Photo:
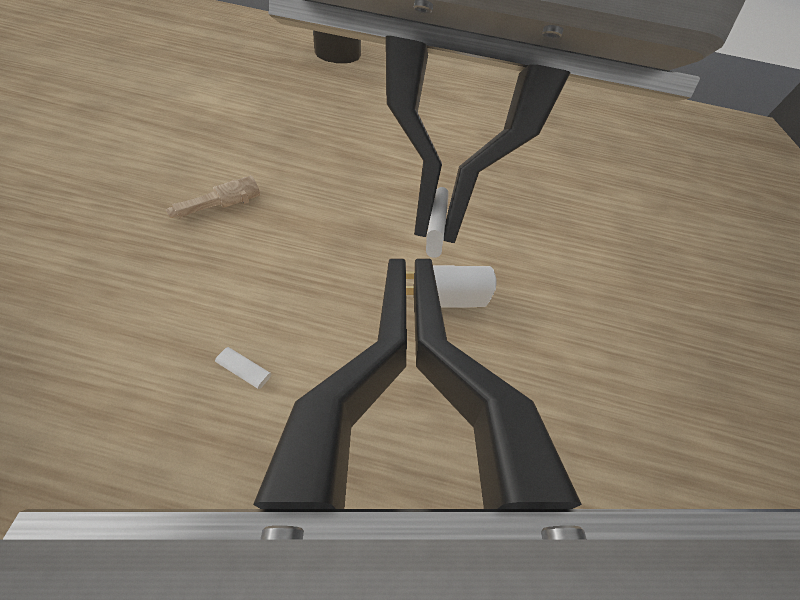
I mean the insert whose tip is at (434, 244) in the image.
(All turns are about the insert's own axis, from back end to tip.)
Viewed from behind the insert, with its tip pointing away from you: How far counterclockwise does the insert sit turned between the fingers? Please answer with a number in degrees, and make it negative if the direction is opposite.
-9
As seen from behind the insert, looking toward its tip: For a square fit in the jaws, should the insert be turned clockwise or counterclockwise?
Counterclockwise
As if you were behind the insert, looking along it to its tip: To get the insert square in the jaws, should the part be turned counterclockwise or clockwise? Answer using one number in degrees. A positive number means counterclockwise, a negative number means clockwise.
9
